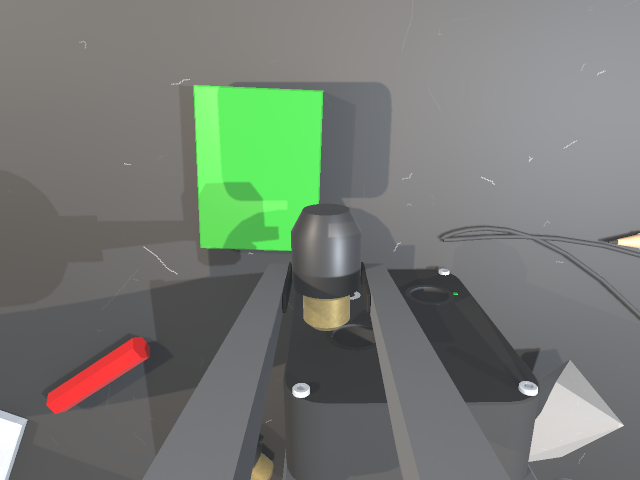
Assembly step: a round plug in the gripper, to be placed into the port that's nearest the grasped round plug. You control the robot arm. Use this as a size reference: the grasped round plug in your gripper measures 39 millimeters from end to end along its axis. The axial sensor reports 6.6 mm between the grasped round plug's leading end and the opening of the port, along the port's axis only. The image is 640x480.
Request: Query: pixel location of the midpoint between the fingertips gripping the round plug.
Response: [326, 269]
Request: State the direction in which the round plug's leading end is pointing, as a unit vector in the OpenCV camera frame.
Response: [0.01, 0.95, 0.31]
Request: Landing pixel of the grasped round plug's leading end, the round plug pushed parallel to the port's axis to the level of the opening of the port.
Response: [326, 340]
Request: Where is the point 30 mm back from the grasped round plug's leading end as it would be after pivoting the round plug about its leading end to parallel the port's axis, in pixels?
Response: [326, 235]
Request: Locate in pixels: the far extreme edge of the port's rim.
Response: [354, 324]
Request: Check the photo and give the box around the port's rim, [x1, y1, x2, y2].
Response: [332, 324, 378, 347]
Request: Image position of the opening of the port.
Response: [355, 335]
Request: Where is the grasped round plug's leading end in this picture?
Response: [326, 322]
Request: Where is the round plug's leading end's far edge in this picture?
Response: [327, 315]
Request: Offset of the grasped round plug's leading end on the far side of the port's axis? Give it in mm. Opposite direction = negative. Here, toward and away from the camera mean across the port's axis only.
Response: -4
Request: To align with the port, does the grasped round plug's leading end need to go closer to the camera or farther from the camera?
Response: Farther
